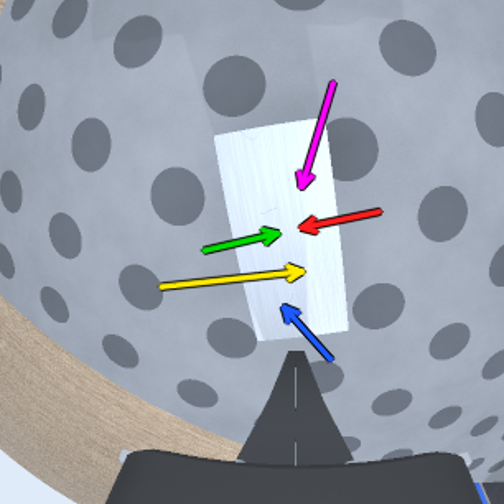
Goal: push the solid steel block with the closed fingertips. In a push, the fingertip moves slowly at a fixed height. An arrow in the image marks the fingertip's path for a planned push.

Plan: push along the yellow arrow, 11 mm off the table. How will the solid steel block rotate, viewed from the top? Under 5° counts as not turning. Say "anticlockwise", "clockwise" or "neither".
anticlockwise
